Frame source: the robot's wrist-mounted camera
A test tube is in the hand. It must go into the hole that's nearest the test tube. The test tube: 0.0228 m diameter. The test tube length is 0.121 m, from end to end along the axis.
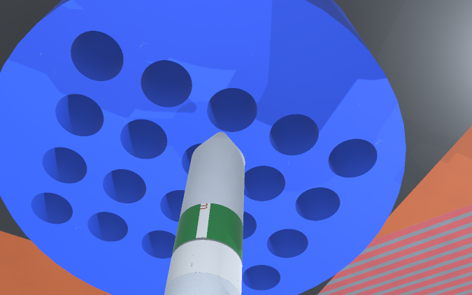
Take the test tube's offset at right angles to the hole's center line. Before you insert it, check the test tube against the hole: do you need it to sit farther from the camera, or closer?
Closer

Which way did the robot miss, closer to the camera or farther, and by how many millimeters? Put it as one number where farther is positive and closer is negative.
+5 mm

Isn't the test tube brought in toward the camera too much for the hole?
No

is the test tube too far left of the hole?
yes

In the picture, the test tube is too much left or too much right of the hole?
Too much left

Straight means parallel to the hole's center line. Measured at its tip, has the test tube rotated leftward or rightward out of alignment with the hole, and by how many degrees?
Rightward, 2°

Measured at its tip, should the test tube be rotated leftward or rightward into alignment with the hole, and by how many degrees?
Leftward, 2°

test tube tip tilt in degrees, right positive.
2
